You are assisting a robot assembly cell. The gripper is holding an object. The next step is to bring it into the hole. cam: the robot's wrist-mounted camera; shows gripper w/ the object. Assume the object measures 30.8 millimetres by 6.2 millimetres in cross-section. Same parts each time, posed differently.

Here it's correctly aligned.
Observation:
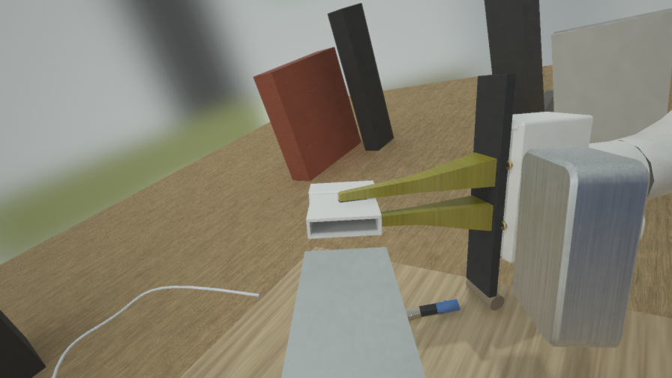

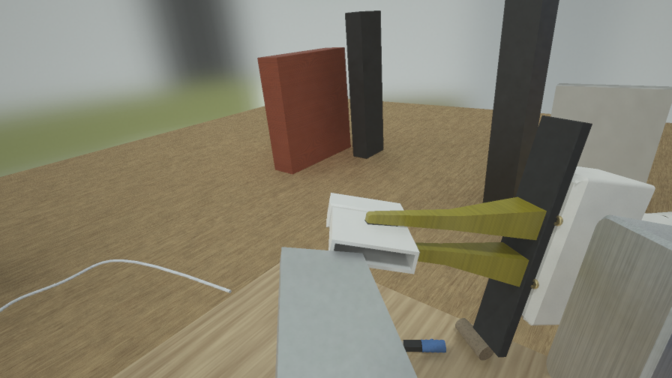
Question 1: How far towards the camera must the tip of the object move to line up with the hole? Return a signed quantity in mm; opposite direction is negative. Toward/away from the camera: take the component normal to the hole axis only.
-2.4
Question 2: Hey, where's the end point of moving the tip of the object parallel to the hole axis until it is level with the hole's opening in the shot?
[321, 254]
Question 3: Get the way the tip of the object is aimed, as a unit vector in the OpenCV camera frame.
[-0.14, -0.30, 0.94]
